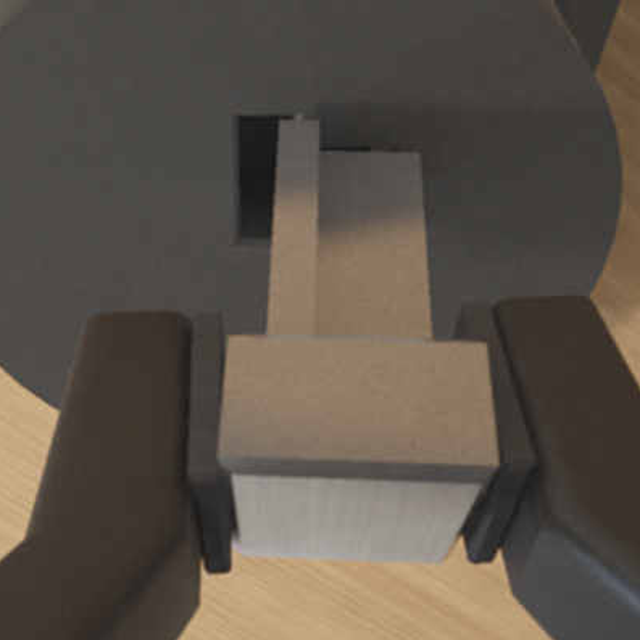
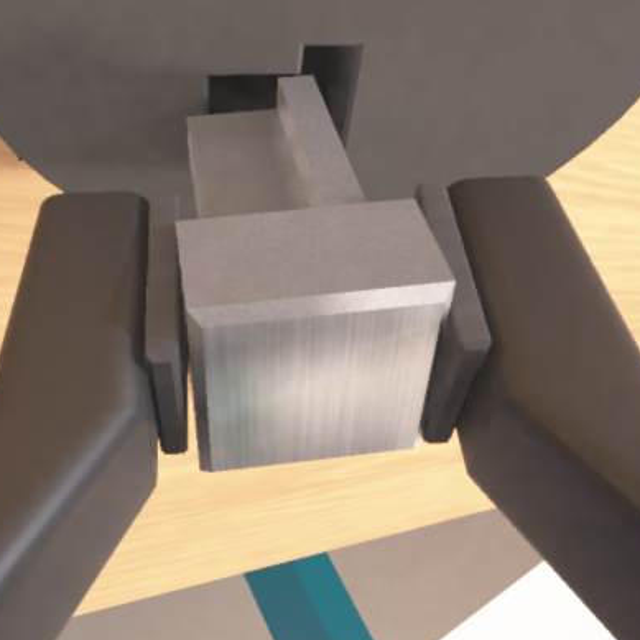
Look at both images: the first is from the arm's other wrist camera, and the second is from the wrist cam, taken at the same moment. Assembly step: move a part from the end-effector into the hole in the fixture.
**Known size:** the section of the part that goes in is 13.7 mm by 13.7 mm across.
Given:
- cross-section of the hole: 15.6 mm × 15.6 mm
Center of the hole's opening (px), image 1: [313, 183]
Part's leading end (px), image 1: [347, 174]
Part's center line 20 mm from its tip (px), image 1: [347, 338]
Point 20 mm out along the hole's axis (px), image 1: [329, 320]
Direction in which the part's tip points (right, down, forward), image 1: [0.05, -0.86, 0.51]
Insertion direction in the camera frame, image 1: [-0.04, -0.77, 0.64]
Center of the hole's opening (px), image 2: [278, 107]
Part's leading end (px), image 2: [249, 135]
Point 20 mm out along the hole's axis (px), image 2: [294, 243]
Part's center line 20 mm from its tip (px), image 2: [280, 249]
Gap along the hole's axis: 0.2 cm
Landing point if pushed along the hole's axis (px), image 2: [248, 124]
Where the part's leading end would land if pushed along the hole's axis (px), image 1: [345, 164]
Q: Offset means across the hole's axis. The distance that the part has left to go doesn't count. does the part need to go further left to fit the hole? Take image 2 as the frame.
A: no
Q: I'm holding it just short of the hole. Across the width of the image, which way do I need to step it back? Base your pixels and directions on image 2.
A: To the right.
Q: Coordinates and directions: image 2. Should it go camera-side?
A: Yes.
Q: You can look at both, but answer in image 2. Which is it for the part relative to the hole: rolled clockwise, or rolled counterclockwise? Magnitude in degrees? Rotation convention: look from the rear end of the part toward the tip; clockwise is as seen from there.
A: 2° counterclockwise
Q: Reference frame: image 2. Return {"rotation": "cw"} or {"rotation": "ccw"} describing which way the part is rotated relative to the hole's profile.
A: {"rotation": "ccw"}
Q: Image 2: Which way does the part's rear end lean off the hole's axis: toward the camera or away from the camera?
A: Toward
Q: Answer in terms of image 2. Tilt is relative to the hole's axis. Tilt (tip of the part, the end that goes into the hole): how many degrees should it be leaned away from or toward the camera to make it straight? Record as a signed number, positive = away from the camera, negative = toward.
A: -9°
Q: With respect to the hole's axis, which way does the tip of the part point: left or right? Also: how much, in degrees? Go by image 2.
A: 6° left
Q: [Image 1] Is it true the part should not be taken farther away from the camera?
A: No
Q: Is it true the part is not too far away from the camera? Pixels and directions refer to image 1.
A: Yes
